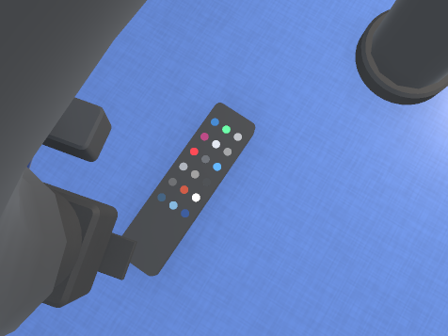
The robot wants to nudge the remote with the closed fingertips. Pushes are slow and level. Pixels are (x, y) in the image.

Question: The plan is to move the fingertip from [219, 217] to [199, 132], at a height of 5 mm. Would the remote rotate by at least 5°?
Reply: Yes

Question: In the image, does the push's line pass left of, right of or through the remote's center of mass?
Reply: Right of it

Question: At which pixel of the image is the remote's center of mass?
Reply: [187, 187]

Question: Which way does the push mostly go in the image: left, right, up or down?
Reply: up
